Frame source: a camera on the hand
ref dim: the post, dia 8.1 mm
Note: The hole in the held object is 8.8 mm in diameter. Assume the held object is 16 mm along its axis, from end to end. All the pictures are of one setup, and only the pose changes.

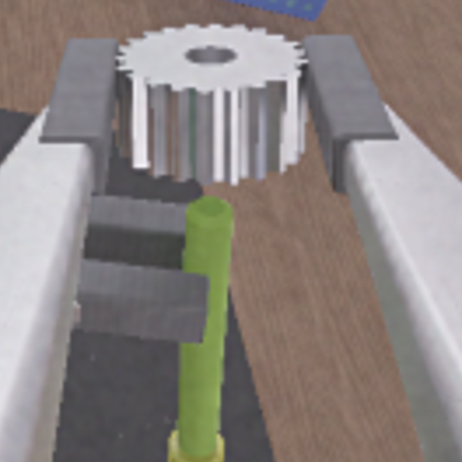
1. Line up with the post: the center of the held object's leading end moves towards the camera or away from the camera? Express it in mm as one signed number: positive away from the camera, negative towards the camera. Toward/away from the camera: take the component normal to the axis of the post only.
-4

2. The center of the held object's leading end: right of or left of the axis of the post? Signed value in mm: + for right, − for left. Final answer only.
0

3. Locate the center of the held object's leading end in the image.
[210, 141]

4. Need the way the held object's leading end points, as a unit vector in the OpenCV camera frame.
[0.02, 0.95, 0.31]

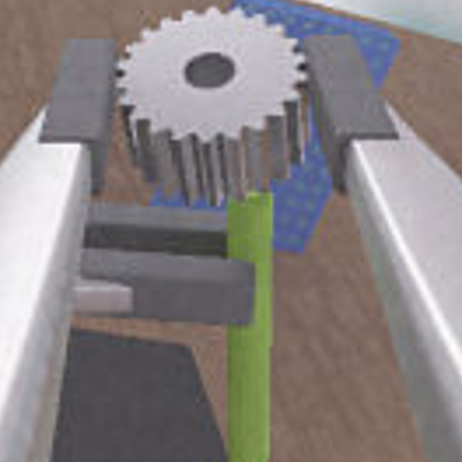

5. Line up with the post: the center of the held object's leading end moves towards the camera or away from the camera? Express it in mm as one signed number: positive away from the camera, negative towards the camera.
1

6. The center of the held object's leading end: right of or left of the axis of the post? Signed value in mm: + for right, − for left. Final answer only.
-6

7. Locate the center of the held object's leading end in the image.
[217, 135]

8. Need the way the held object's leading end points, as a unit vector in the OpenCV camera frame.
[0.13, 0.75, 0.65]

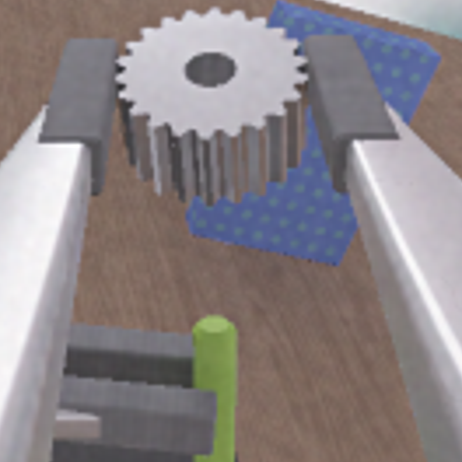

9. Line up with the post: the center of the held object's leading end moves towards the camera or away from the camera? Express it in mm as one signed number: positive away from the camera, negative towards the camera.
6

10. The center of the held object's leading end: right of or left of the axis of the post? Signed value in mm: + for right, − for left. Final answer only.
0

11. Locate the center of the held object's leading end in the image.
[214, 136]

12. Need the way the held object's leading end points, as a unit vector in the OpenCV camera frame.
[0.08, 0.78, 0.62]

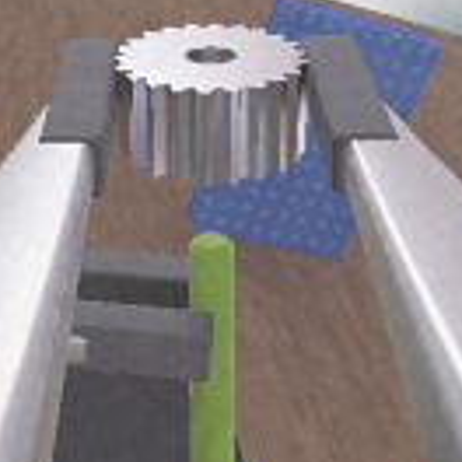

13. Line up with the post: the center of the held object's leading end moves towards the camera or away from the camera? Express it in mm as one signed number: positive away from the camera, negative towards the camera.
0

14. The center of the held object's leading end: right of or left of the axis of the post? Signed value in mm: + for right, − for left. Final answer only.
0

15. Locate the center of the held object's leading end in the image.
[210, 141]

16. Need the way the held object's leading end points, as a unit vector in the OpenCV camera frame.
[0.02, 0.95, 0.31]

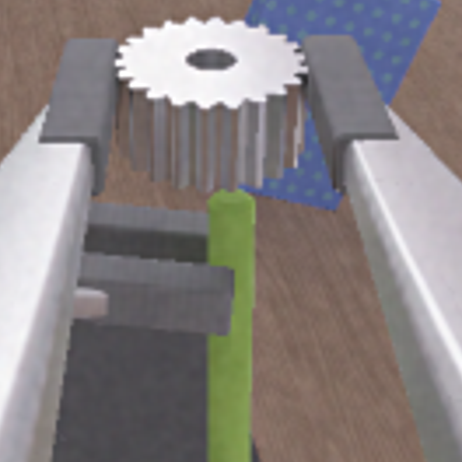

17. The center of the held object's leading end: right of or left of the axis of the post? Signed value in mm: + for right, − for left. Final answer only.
-4

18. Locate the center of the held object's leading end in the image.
[209, 141]

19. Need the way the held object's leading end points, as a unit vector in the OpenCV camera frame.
[0.01, 0.91, 0.42]

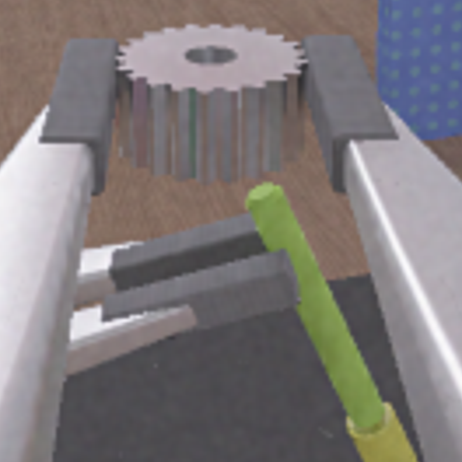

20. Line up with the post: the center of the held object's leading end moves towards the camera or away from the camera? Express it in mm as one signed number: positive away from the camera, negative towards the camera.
32

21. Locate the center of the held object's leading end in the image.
[210, 141]

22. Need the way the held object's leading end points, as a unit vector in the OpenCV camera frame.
[0.02, 0.95, 0.31]

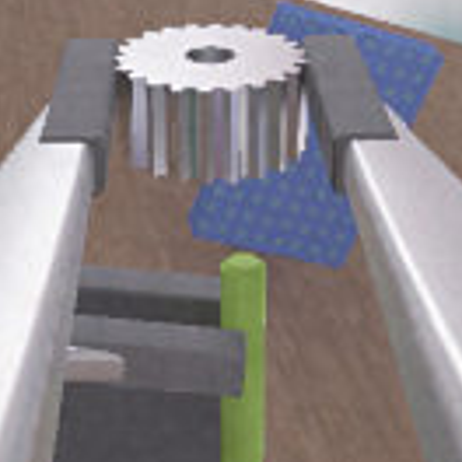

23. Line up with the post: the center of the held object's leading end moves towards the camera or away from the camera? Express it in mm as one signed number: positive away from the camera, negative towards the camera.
5

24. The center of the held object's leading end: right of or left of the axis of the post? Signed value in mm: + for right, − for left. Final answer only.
-6

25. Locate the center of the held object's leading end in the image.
[211, 141]

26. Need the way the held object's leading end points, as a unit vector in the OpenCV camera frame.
[0.03, 0.95, 0.31]

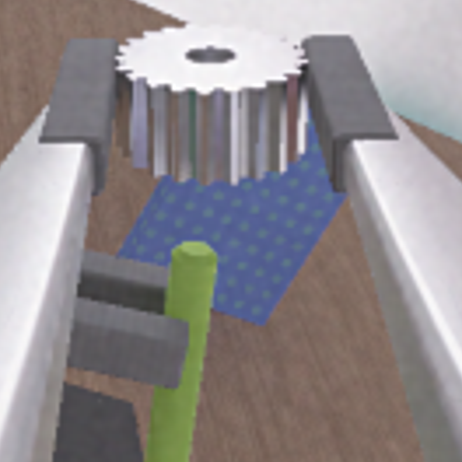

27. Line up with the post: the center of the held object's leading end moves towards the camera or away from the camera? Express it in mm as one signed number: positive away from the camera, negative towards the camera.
0

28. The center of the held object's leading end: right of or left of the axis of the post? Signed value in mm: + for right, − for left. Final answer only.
0

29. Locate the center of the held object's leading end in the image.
[210, 141]

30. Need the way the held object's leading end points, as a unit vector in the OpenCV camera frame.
[0.02, 0.95, 0.31]
